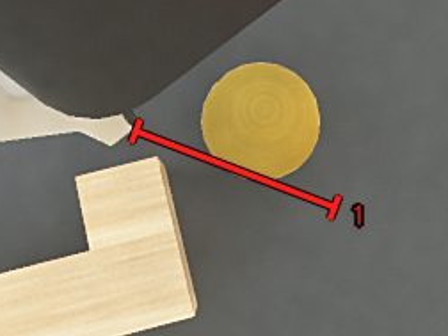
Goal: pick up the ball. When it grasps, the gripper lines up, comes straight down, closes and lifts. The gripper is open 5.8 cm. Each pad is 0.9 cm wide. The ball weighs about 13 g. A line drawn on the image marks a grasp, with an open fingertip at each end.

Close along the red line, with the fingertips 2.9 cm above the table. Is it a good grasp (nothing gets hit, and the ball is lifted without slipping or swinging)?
No
